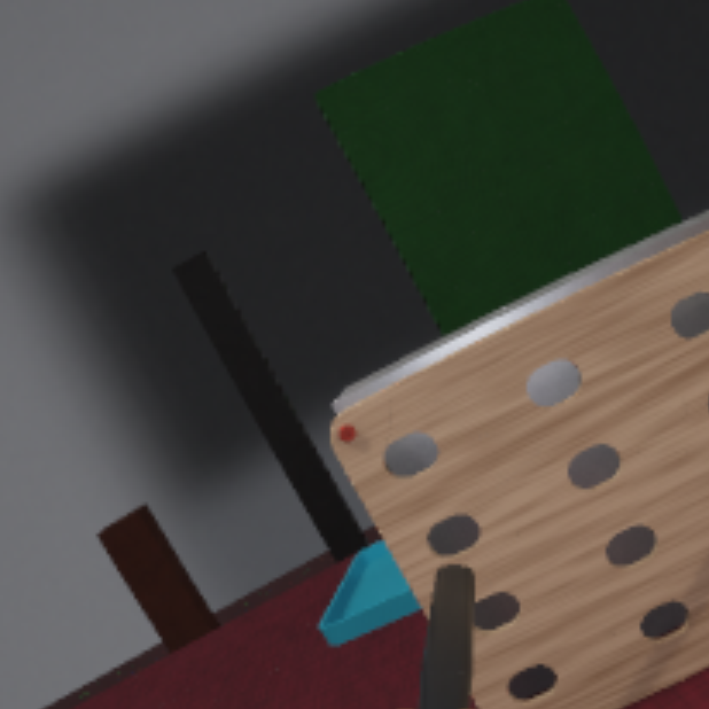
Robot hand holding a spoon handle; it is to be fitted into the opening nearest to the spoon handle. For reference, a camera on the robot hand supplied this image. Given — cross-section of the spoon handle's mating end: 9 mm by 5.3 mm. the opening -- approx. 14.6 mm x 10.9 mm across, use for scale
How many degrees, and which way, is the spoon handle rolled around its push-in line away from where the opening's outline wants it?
27° clockwise.
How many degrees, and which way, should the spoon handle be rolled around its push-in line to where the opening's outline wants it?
27° counterclockwise.
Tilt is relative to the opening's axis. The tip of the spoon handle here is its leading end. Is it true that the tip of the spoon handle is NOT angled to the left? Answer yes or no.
yes
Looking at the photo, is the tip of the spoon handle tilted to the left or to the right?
To the right.
